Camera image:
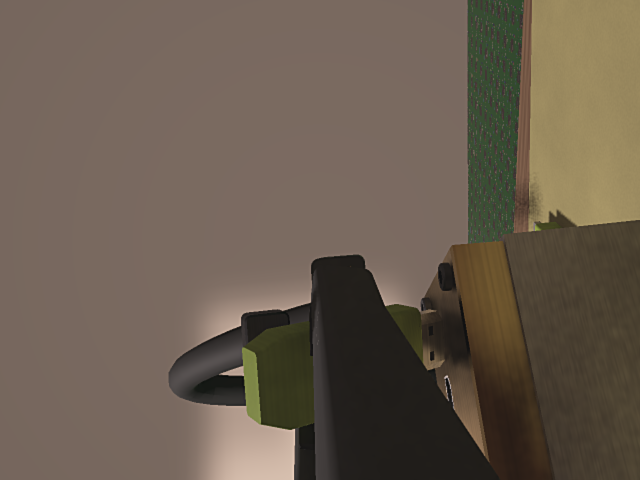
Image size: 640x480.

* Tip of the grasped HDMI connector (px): [438, 338]
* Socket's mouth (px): [451, 408]
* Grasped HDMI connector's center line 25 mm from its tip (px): [355, 359]
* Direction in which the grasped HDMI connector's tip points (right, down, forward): [0.85, -0.09, 0.52]
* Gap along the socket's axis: 1.3 mm
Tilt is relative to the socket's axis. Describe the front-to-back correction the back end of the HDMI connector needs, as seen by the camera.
Leaning away from the camera
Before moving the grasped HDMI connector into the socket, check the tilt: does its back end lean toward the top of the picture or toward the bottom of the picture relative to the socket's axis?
Down
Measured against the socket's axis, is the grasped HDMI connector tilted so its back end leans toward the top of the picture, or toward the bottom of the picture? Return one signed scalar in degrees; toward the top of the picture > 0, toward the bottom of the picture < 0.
-9
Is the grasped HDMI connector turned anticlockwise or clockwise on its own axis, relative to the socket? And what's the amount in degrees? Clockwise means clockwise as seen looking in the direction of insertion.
Clockwise, 26°
